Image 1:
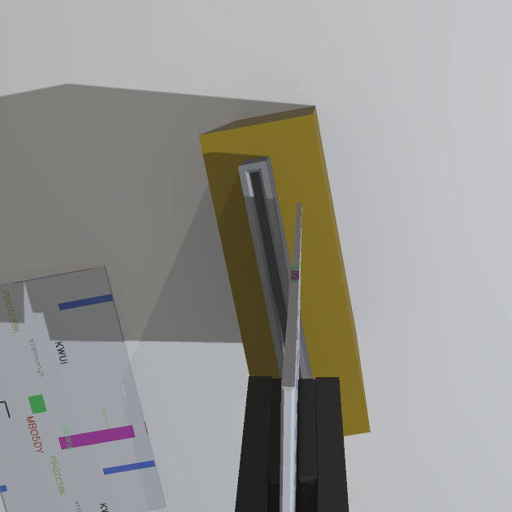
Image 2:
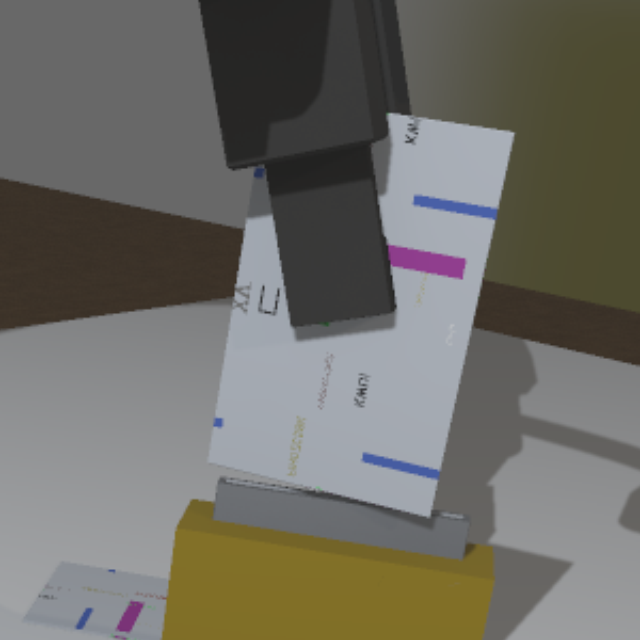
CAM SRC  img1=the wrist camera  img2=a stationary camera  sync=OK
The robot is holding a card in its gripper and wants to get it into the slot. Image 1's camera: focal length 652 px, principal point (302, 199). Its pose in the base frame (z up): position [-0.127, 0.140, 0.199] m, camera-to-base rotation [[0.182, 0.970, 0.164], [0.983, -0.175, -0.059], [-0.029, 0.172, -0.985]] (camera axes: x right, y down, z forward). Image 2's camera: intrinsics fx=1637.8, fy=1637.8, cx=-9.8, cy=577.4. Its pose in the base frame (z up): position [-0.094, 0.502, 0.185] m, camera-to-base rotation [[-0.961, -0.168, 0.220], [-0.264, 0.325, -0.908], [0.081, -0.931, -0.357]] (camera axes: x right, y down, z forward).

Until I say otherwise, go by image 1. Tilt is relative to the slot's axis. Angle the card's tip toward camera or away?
toward

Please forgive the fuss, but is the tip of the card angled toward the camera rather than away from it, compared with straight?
No

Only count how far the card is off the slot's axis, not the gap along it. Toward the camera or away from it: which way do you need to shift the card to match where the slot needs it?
Toward

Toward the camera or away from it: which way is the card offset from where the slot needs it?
Away

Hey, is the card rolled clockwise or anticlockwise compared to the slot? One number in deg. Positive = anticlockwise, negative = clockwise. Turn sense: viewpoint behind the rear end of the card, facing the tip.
-11

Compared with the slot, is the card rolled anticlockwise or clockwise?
Clockwise

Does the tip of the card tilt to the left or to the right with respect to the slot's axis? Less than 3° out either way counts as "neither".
neither

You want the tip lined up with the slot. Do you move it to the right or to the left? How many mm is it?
4 mm left

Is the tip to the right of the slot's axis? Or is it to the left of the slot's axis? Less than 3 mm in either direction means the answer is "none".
Right
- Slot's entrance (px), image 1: (279, 303)
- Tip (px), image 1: (297, 334)
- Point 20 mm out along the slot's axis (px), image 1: (272, 341)
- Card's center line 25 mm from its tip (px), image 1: (295, 386)
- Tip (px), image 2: (316, 489)
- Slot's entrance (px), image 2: (342, 498)
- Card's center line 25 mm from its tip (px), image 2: (335, 386)
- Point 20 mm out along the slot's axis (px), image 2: (356, 416)
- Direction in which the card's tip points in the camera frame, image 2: [-0.10, 0.92, 0.39]
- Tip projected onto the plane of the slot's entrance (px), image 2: (314, 497)
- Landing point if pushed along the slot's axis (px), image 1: (297, 330)

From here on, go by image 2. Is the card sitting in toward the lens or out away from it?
in
